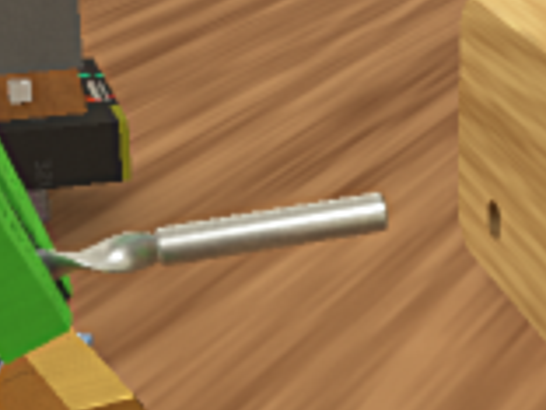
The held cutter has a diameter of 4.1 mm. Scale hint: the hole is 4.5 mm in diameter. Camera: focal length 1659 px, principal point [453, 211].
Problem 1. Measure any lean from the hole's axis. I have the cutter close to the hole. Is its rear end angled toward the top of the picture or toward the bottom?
Bottom
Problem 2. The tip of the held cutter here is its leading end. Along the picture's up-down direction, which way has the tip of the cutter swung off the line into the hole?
Upward
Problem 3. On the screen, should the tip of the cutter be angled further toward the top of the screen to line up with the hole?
No
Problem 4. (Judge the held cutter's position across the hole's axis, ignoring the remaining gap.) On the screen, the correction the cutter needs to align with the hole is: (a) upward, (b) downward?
(b) downward
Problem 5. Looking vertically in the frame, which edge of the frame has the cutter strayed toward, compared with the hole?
The top edge
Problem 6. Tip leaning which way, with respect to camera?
Toward the camera.
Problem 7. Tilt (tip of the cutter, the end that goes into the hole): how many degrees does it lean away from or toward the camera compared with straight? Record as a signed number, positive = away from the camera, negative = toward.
-9°
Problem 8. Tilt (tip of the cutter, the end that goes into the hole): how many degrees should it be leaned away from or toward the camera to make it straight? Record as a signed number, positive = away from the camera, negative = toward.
9°
